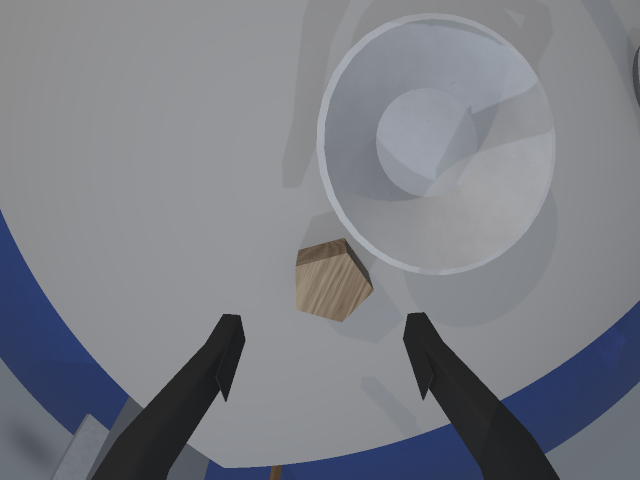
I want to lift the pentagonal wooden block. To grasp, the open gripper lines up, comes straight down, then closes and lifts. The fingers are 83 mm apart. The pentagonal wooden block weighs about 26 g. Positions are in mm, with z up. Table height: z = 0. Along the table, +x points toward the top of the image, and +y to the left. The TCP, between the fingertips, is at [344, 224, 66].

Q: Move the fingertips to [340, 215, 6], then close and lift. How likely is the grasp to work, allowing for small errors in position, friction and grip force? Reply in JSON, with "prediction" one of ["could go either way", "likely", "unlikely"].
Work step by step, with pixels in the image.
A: Open fingertips: [277, 277] and [396, 276]
Their height above the table: 6 mm
Way in: clear.
The fingers overlap it by 18 mm from their tips.
Width at the pads: 49 mm
Once gripped, the pads press on it head-on.
Weight: about 26 g
Center of mass: [330, 280], 2 mm horizontally from the middle of where it's gripped
The pads can hold that.
Answer: {"prediction": "likely"}

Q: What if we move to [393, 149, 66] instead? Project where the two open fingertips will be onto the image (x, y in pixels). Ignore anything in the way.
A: [403, 239] and [544, 238]

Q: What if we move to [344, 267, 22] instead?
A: [199, 281] and [322, 283]

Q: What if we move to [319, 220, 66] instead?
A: [257, 361] and [405, 359]

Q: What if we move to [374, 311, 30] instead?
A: [131, 244] and [245, 243]

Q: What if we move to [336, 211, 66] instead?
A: [270, 341] and [426, 336]

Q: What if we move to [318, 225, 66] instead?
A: [249, 362] and [395, 361]

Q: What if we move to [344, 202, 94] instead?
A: [278, 370] and [463, 360]

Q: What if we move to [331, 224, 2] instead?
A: [266, 285] and [380, 284]
